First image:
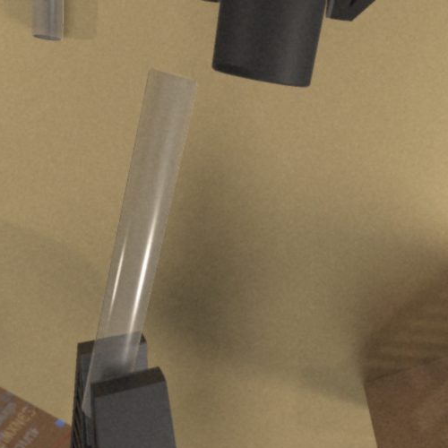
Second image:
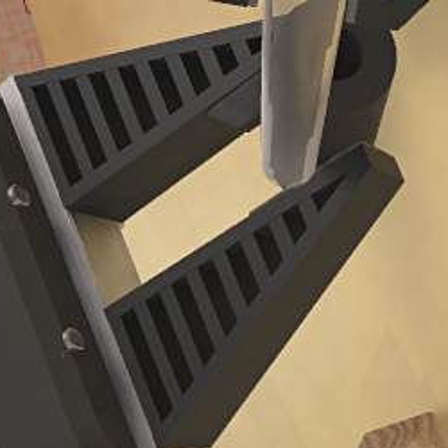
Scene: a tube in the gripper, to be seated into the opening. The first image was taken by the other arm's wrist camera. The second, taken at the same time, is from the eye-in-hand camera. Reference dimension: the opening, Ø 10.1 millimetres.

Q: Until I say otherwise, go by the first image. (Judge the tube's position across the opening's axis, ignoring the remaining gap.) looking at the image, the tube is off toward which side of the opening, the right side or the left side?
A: the left side

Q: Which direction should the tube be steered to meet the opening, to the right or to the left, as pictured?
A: It should be steered to the right.

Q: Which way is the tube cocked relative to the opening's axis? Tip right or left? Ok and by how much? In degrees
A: 6 deg right

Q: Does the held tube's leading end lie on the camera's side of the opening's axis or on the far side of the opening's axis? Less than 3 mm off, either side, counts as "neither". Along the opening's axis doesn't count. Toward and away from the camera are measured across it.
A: Camera's side

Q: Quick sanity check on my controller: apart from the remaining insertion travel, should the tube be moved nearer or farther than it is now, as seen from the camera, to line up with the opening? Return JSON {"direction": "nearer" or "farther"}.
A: {"direction": "farther"}

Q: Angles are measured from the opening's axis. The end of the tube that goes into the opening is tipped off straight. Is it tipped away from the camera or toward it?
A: away

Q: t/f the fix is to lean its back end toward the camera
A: false

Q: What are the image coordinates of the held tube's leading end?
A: [174, 74]

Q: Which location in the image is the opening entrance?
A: [260, 77]

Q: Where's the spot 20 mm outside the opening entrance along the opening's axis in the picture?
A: [246, 166]

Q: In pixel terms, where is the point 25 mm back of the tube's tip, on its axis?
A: [148, 196]

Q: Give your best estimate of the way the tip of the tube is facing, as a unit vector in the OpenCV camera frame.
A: [0.27, -0.92, -0.29]

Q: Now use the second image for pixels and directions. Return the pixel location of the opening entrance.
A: [335, 53]

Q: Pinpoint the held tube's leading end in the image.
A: [288, 161]

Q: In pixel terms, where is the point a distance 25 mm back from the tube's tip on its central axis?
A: [293, 106]

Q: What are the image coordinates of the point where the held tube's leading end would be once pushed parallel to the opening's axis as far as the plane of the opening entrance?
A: [287, 164]

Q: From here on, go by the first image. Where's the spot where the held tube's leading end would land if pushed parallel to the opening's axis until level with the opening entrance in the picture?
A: [174, 67]

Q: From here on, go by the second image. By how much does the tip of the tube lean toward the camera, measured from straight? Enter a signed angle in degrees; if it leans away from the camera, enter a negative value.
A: -6°
